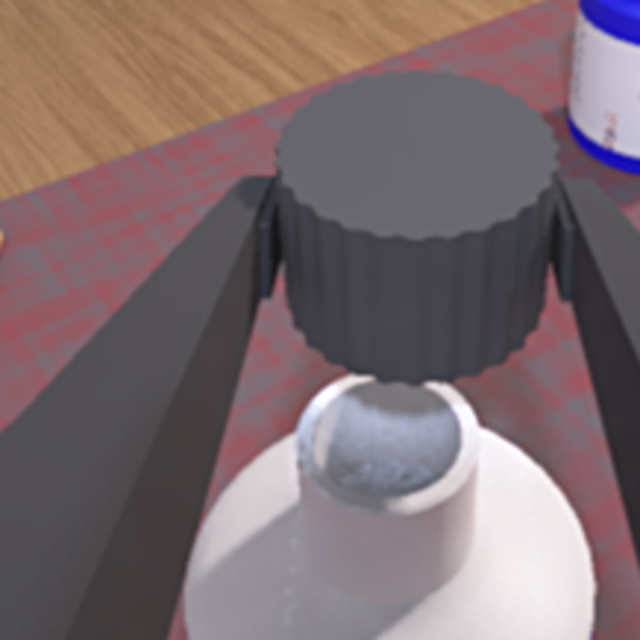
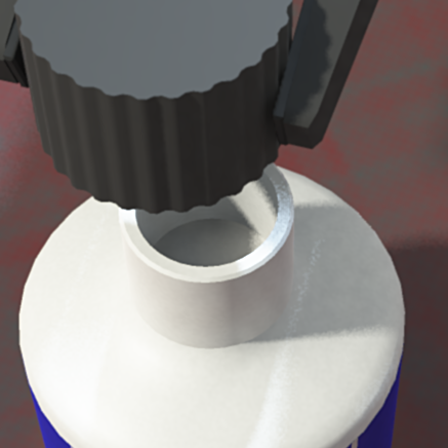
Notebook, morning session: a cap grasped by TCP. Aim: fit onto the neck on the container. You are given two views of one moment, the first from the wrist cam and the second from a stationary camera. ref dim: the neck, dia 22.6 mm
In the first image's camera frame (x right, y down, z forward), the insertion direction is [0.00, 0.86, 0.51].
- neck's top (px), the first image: (387, 434)
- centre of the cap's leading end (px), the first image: (415, 286)
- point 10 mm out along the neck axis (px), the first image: (386, 377)
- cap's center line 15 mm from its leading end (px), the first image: (416, 183)
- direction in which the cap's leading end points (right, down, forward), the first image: [-0.01, 0.85, 0.53]
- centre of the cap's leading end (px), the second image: (164, 111)
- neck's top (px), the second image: (206, 206)
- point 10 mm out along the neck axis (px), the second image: (203, 160)
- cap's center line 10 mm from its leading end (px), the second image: (159, 54)
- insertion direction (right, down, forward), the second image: [-0.06, 0.53, 0.85]
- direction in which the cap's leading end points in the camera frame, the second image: [-0.06, 0.55, 0.84]
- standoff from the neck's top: 21.9 mm
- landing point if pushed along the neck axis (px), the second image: (174, 216)
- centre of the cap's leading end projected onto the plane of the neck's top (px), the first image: (416, 418)

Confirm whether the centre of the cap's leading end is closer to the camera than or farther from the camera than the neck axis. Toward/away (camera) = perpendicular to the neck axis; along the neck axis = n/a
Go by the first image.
farther

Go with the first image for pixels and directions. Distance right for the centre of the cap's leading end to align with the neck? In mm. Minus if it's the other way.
-3.5

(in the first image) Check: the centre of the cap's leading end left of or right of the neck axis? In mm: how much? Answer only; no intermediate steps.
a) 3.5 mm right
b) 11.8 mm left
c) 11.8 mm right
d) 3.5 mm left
a
